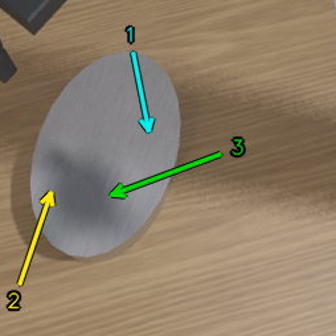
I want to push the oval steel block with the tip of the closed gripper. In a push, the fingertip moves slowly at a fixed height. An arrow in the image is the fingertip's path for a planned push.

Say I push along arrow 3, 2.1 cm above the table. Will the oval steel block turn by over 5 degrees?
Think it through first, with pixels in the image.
The push goes from [219, 154] to [112, 194].
In the image, it goes mostly left.
The center of mass is at [109, 161].
The push's line passes below the center of mass.
Pushing left, below the center of mass, turns it clockwise.
Answer: Yes.
